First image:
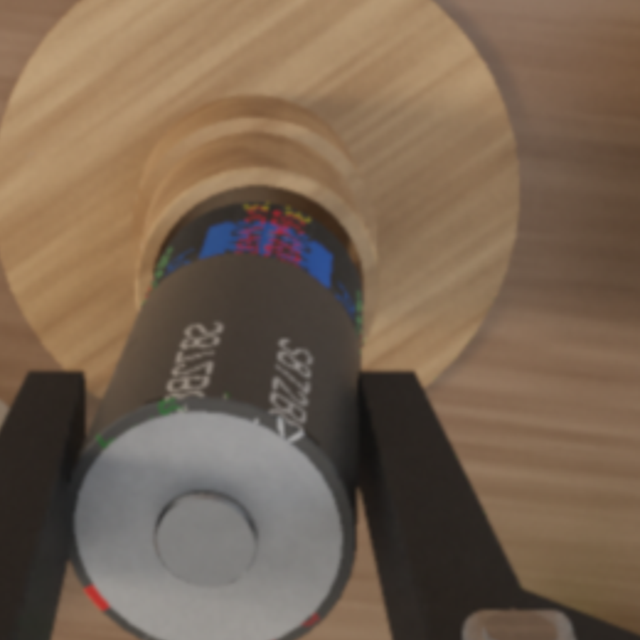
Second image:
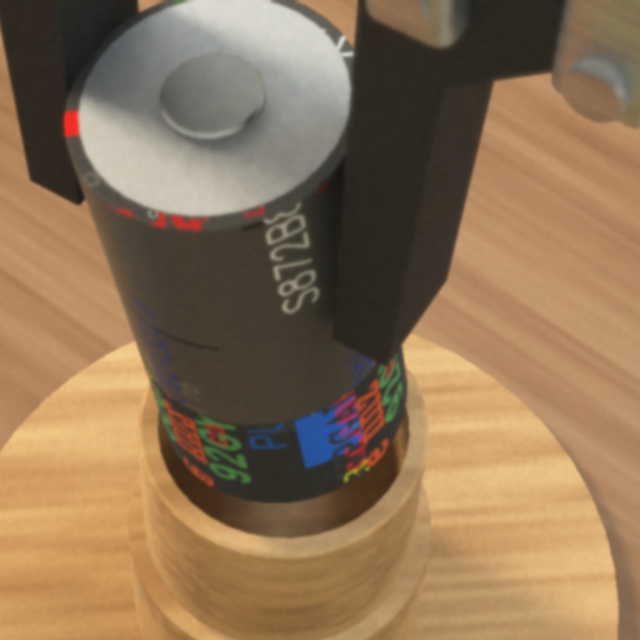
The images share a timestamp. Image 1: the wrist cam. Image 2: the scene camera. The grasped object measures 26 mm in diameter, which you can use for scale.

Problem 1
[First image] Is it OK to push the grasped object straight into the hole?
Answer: Not yet. Swing the grasped object's tail end 7° right and 4° closer to the camera, pivoting on its tip. Then guide it straight in.
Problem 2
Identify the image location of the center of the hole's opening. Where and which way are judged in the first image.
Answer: (257, 288)
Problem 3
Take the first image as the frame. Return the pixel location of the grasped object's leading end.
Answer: (257, 300)
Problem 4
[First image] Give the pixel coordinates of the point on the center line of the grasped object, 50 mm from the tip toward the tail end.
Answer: (207, 534)
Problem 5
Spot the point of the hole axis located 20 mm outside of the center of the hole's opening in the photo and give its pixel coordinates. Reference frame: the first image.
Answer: (262, 345)
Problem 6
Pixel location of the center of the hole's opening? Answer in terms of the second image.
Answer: (283, 425)
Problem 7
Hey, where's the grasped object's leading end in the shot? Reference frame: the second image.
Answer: (284, 395)
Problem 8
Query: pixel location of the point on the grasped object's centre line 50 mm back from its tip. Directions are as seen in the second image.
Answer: (214, 102)
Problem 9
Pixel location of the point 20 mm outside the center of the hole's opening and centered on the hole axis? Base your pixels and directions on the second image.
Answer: (287, 324)
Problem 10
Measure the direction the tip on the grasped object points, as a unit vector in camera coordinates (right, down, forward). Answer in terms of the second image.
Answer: [0.11, 0.51, 0.85]
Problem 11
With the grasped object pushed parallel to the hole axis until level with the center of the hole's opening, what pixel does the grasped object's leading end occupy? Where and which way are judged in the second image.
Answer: (283, 422)
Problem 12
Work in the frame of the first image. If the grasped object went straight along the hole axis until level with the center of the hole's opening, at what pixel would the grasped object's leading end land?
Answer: (256, 286)
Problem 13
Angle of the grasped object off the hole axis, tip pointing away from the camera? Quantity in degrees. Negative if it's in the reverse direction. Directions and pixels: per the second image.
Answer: 1
